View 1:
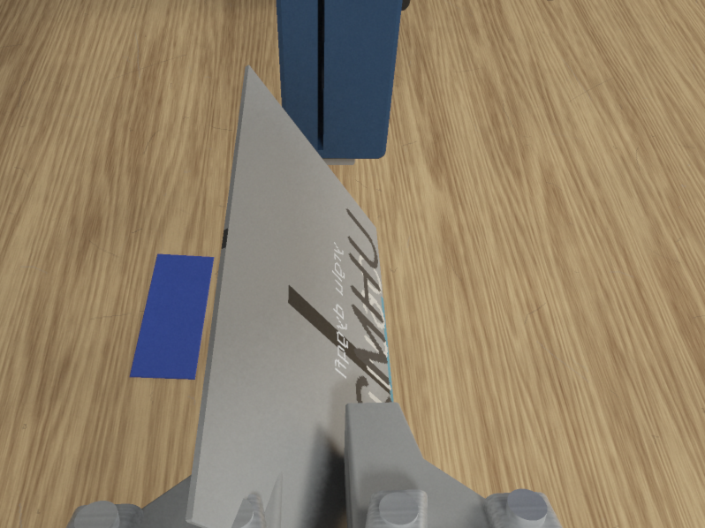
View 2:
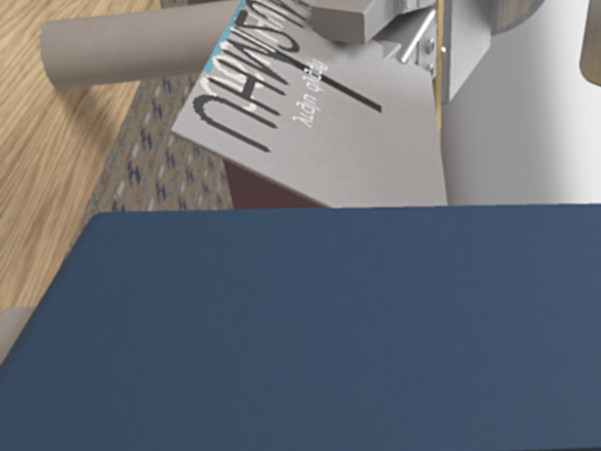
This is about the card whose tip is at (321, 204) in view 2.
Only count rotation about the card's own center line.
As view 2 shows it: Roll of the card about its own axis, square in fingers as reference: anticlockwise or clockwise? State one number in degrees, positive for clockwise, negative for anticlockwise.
+32
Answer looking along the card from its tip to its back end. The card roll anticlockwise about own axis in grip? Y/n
No
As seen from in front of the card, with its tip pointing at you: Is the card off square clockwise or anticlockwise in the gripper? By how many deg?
Clockwise, 32 deg
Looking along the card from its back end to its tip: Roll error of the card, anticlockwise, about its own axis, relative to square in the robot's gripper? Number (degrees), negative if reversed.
+32
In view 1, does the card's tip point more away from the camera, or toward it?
Away
